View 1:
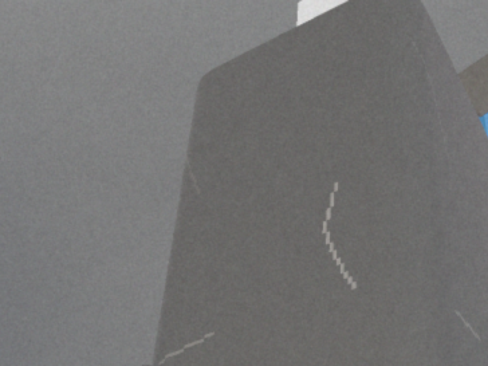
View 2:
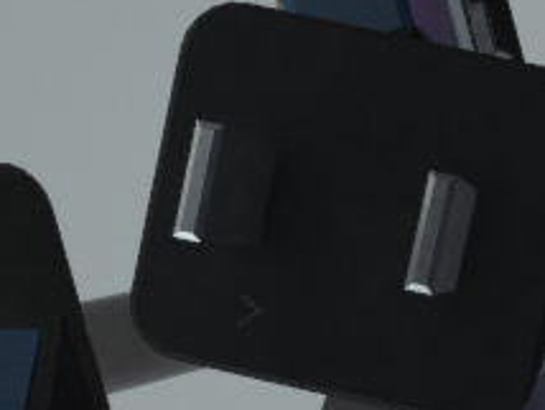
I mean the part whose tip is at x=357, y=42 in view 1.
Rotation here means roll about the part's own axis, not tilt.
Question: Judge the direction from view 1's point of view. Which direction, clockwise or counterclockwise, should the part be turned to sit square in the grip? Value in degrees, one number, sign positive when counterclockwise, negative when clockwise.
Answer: -28
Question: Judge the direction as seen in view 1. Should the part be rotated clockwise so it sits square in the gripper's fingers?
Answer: yes
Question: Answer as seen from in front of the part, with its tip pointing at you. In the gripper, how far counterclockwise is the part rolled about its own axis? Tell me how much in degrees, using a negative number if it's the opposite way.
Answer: -28
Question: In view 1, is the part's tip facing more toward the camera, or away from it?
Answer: away
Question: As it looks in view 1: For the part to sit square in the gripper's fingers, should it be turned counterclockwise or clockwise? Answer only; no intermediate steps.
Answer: clockwise
